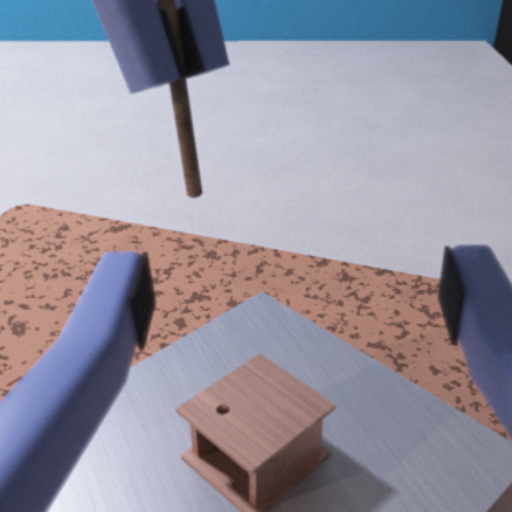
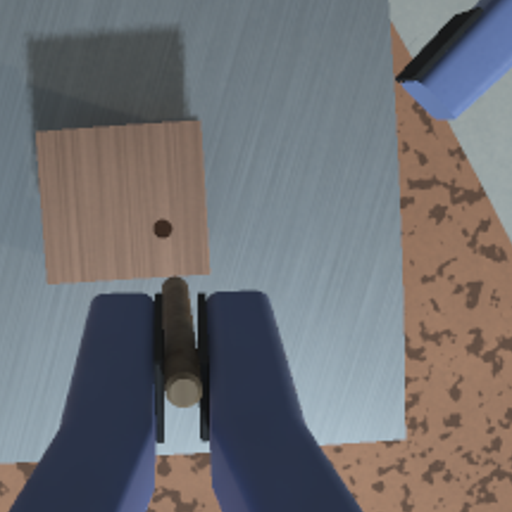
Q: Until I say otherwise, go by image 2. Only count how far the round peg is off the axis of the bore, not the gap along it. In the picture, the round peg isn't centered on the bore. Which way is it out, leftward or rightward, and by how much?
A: Rightward, 3.0 mm

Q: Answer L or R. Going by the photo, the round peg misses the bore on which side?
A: R

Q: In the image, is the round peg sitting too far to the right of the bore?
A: Yes

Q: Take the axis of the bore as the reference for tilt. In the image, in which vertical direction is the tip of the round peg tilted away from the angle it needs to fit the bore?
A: Up

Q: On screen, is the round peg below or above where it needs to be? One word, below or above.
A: below
